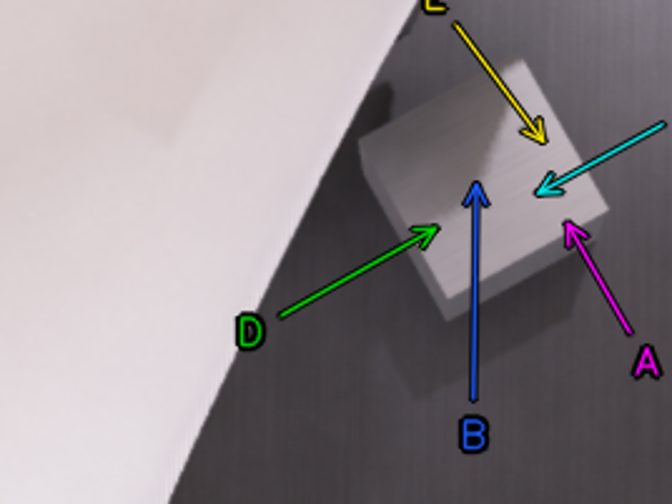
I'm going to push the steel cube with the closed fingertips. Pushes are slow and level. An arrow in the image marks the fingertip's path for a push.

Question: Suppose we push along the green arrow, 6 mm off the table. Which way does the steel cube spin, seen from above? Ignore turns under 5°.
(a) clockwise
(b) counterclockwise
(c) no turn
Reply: c
